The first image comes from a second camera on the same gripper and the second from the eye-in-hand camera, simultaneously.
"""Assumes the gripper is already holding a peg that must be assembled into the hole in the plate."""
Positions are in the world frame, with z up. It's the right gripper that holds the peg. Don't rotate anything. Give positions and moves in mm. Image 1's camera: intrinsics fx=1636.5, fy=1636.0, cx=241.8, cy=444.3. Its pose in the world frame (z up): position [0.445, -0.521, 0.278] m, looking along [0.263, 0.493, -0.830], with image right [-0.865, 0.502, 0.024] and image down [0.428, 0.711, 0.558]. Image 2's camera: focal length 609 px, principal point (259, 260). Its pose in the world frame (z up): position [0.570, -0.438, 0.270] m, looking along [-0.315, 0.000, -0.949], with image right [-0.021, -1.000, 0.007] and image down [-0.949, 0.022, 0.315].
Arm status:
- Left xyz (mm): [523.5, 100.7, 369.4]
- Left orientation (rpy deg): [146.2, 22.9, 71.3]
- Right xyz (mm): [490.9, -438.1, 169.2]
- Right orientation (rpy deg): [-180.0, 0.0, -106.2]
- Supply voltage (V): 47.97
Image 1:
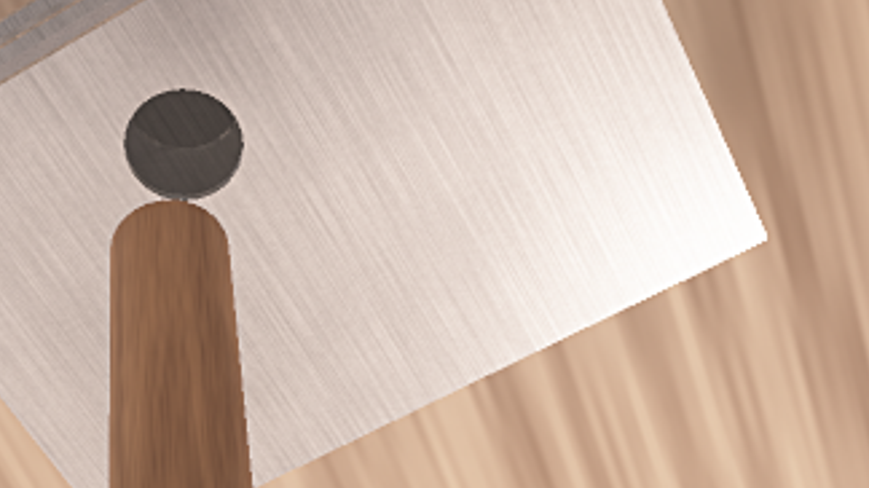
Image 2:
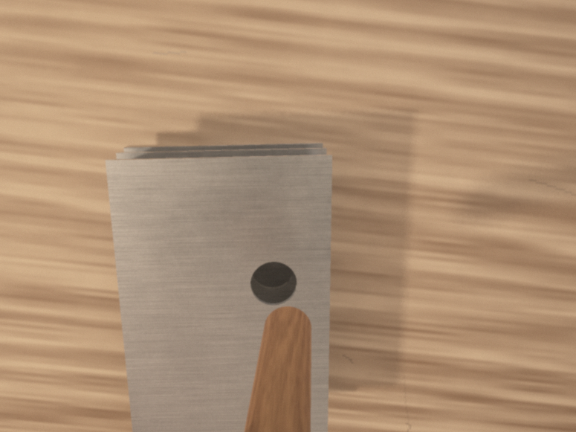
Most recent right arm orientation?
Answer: [-180.0, 0.0, -106.2]

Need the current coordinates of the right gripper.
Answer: [490.9, -438.1, 169.2]

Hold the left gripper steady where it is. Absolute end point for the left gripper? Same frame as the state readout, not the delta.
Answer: [523.5, 100.7, 369.4]
